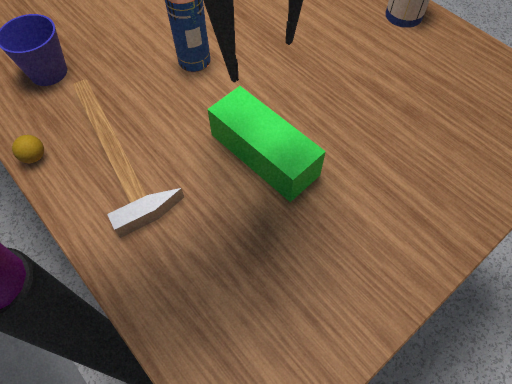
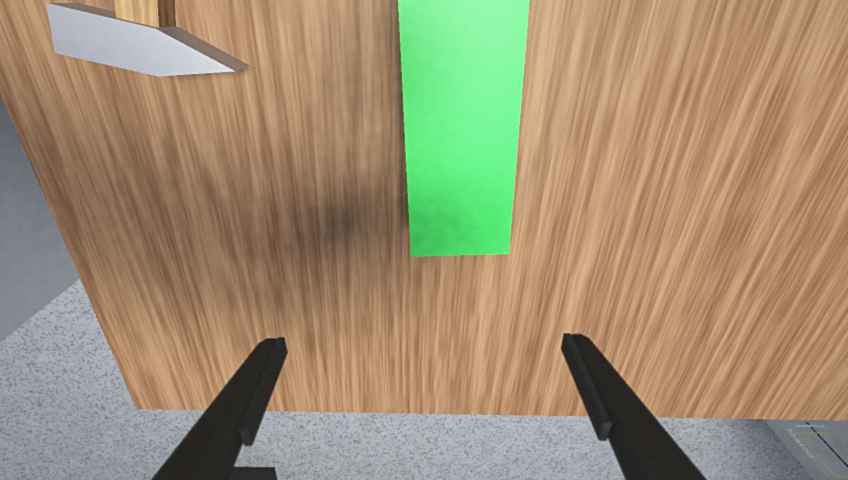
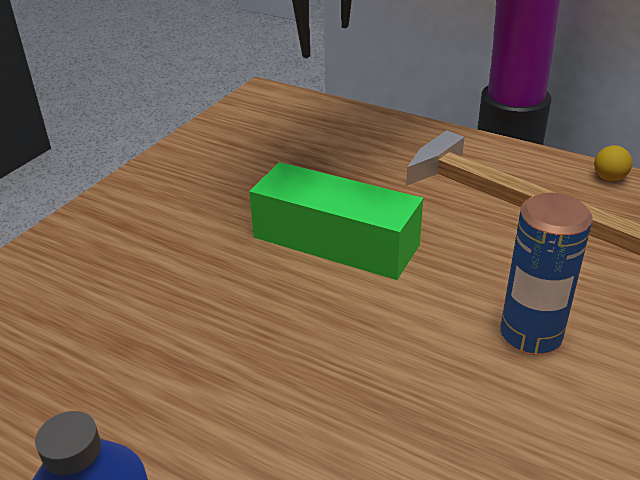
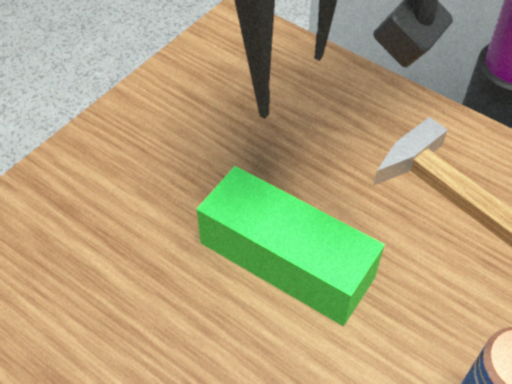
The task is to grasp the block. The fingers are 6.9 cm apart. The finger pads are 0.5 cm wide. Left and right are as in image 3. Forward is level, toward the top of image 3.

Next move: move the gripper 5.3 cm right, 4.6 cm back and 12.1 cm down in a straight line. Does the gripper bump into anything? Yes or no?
No
